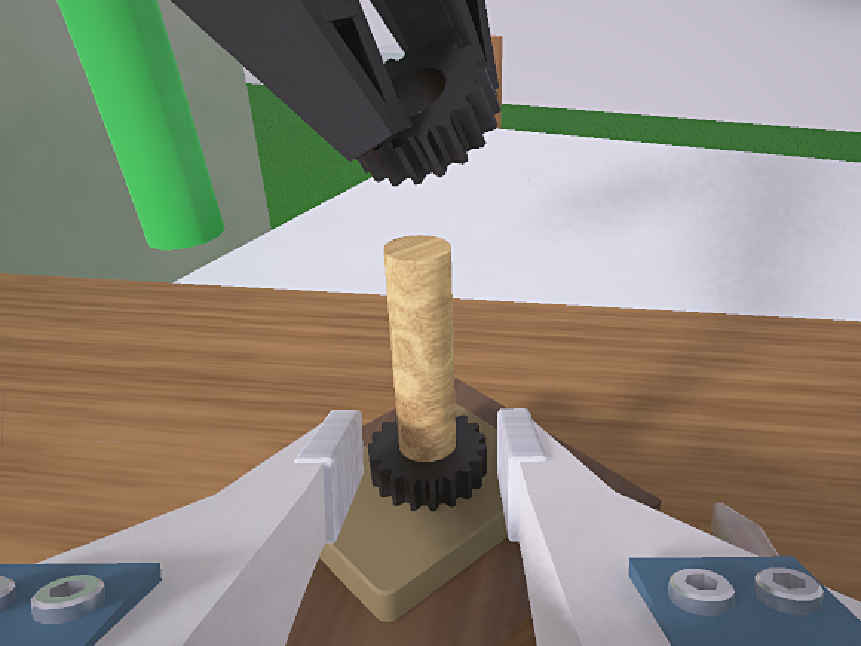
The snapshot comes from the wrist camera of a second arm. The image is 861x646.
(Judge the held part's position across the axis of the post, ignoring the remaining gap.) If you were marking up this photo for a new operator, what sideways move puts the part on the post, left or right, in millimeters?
Left, 3.2 mm
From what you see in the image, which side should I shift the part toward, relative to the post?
The left
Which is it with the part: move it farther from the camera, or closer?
Move it closer to the camera, 2.8 mm.
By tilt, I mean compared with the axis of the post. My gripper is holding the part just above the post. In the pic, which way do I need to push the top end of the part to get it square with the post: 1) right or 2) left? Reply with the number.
1
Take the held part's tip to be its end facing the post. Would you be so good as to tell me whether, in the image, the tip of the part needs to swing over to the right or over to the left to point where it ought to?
It needs to swing 21° over to the left.
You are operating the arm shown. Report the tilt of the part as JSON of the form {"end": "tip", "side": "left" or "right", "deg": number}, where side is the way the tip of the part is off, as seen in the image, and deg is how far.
{"end": "tip", "side": "right", "deg": 21}
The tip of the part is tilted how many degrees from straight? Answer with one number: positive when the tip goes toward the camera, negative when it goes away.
-23°
